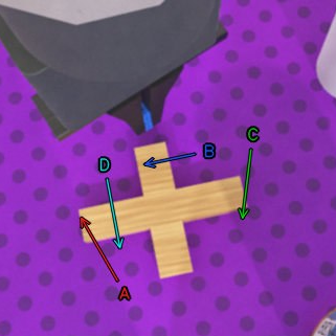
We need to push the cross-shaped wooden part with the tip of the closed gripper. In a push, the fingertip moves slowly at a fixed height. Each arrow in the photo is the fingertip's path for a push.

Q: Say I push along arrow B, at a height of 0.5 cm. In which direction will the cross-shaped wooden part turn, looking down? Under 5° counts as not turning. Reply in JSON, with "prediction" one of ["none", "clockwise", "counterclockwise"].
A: {"prediction": "counterclockwise"}
